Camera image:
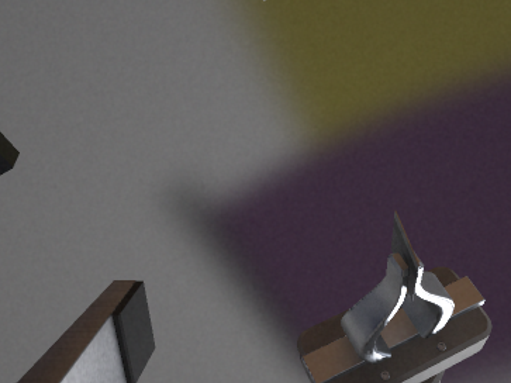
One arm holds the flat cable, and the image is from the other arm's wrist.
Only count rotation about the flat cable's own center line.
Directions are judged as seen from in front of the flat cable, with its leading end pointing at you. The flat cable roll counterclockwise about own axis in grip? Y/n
no
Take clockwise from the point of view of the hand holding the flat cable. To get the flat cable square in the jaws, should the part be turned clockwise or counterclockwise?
clockwise
